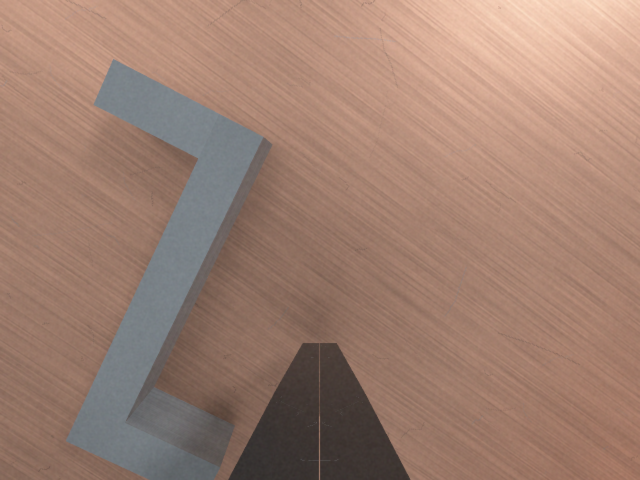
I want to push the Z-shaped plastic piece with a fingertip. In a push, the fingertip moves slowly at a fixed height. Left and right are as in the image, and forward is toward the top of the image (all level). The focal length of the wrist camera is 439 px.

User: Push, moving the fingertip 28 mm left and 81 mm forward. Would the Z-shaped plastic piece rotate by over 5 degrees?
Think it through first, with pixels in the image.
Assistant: The push goes from [319, 365] to [232, 124].
In the image, it goes mostly up.
The center of mass is at [173, 286].
The push's line passes right of the center of mass.
Pushing up, right of the center of mass, turns it counterclockwise.
Answer: Yes

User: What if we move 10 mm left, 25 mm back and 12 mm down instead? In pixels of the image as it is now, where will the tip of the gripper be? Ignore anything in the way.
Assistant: [292, 415]

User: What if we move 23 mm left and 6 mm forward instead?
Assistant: [253, 348]

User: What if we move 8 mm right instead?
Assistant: [342, 365]

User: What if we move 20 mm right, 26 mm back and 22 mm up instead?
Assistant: [385, 477]

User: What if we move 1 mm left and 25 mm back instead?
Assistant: [315, 434]
